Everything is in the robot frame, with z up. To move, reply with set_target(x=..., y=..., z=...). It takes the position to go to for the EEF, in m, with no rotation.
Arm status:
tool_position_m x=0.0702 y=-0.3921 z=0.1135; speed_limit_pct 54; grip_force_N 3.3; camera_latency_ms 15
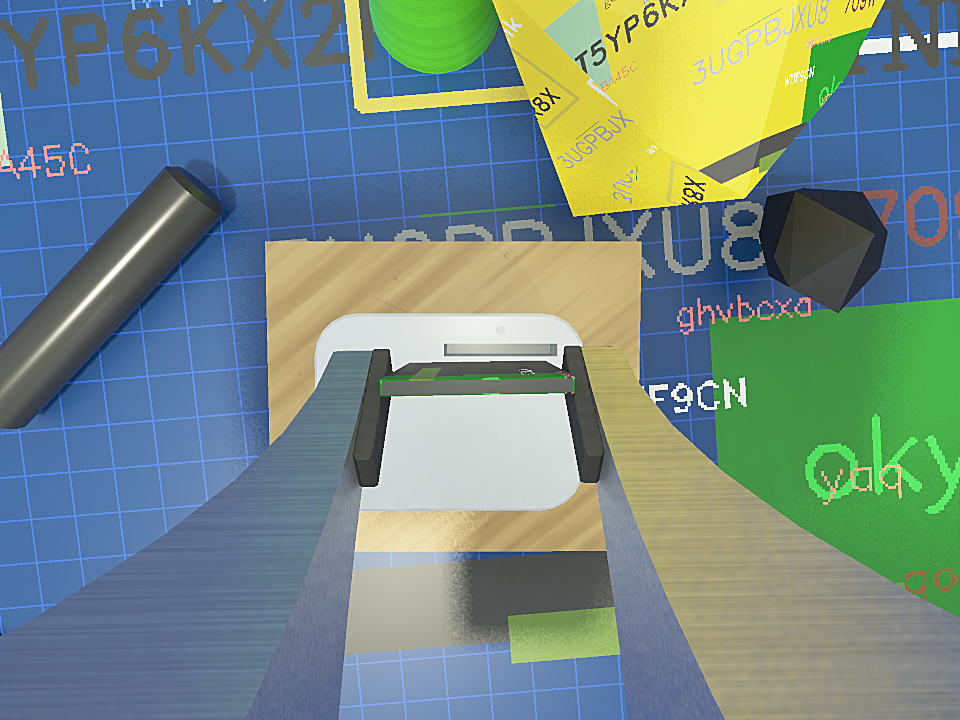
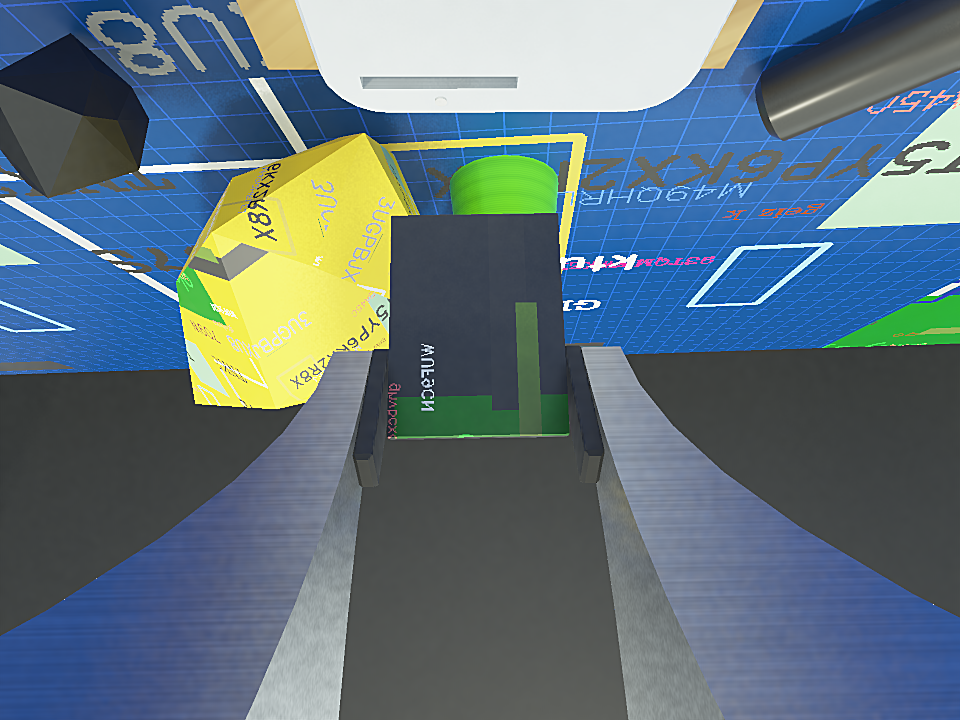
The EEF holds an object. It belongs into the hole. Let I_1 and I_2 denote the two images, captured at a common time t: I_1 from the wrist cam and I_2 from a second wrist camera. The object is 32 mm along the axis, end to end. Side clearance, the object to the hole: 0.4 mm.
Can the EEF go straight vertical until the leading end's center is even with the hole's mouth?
set_target(x=0.0702, y=-0.3921, z=0.0893)
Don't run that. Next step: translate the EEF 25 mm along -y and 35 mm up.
set_target(x=0.0702, y=-0.4171, z=0.1485)
